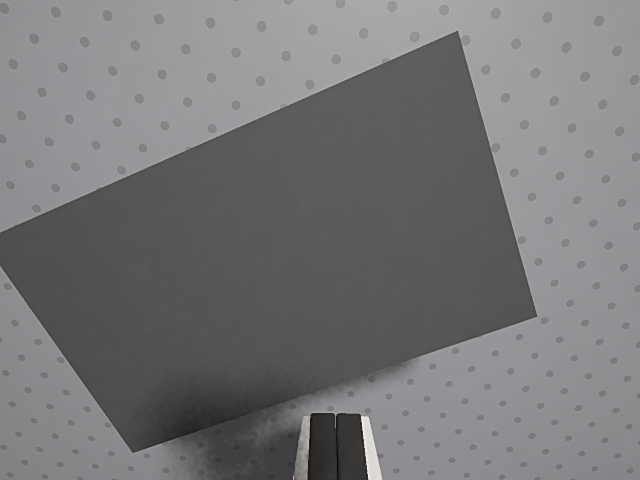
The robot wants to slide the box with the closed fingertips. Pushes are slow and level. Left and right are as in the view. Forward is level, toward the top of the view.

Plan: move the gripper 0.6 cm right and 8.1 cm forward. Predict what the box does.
It slides, and turns counterclockwise by about 40° (seen from above).

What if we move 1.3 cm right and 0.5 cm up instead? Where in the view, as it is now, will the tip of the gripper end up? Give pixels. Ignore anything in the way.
(380, 459)

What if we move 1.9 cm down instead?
(333, 401)

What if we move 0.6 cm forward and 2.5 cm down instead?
(333, 375)

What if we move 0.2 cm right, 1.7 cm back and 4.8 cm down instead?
(335, 386)
